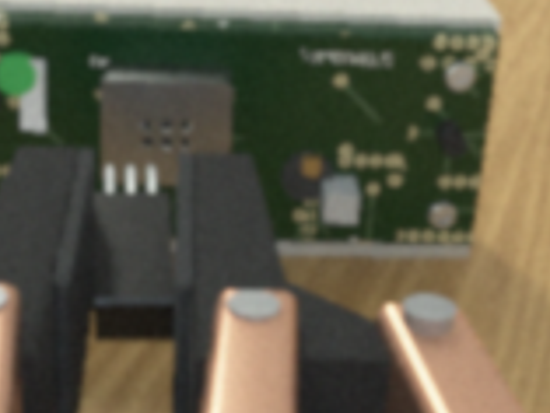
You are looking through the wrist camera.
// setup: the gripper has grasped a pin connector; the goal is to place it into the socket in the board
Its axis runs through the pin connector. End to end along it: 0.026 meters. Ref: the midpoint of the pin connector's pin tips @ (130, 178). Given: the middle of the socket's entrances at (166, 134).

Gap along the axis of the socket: 16.0 mm

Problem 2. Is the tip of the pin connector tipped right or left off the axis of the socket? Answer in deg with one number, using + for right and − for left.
-4

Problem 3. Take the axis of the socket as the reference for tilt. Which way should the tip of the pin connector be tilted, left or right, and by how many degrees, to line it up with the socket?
Right, 4 degrees
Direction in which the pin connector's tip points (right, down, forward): [-0.12, -0.63, 0.76]
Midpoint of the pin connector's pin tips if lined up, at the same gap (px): (163, 182)
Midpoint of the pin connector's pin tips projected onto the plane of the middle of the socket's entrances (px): (135, 130)

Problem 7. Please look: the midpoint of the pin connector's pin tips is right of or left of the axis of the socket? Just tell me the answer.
Left

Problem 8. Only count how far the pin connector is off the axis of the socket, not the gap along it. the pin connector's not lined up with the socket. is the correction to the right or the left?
to the right

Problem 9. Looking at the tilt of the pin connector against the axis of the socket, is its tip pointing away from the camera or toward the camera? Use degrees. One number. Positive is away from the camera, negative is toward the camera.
-12

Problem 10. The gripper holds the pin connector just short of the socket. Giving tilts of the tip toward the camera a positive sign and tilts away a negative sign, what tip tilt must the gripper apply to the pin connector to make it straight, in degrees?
-12°

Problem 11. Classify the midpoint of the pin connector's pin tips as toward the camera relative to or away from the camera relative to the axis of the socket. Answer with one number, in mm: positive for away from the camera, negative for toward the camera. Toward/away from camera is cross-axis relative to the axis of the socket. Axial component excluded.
-0.2
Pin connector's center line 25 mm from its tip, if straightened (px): (120, 273)
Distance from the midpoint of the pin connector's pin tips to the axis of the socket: 4.1 mm
